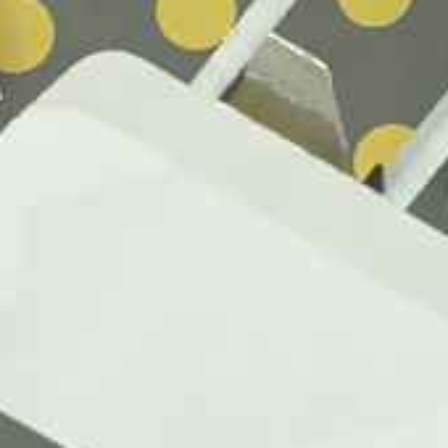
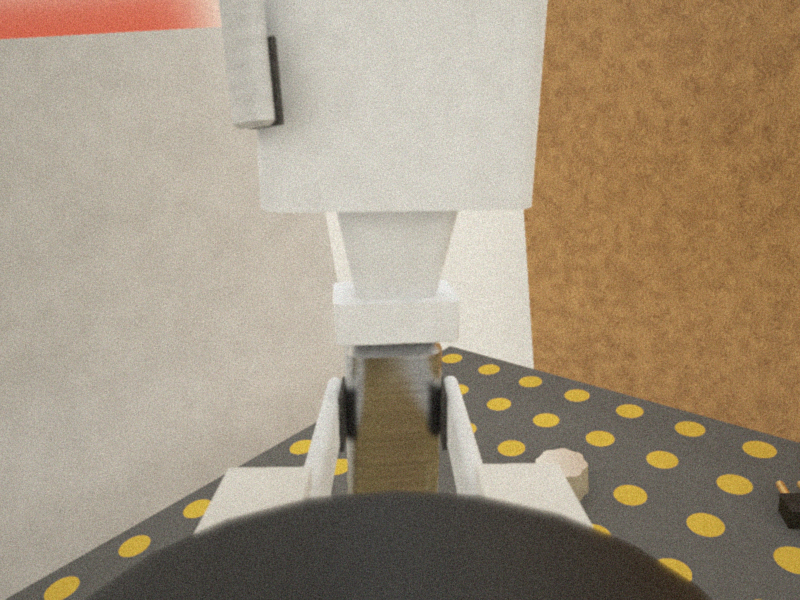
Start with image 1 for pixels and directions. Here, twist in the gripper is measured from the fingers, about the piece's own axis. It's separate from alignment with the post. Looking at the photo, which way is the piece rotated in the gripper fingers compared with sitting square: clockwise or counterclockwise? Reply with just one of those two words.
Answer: clockwise

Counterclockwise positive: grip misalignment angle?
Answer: -29.0°
